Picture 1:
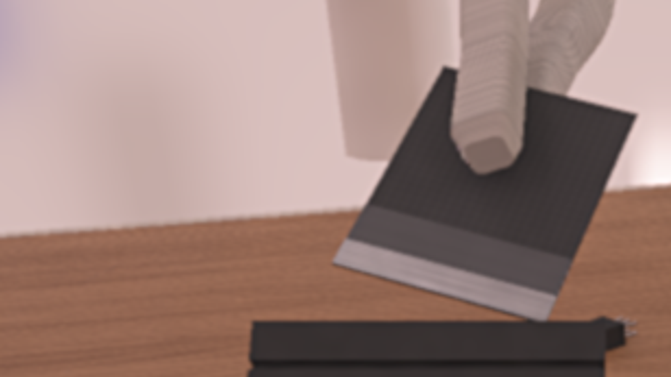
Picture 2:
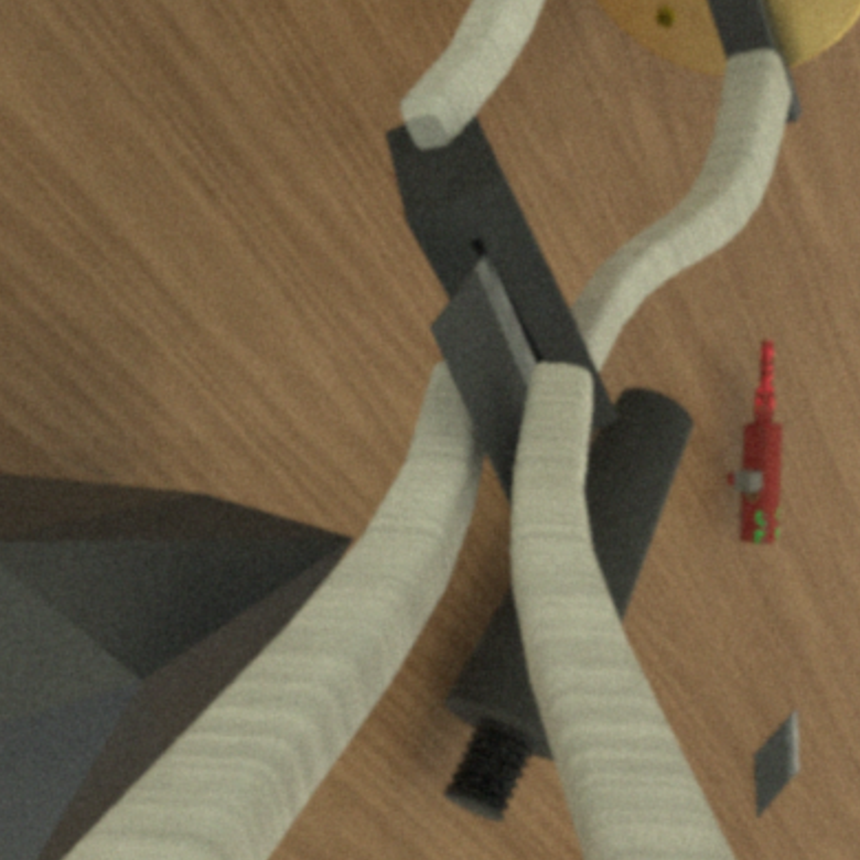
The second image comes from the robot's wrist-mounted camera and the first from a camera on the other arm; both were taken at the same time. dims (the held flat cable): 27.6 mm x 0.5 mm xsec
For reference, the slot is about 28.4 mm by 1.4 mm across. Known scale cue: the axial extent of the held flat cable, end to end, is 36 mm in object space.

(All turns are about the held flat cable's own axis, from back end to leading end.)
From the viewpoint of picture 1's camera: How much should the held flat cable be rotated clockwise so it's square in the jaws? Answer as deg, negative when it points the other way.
-23
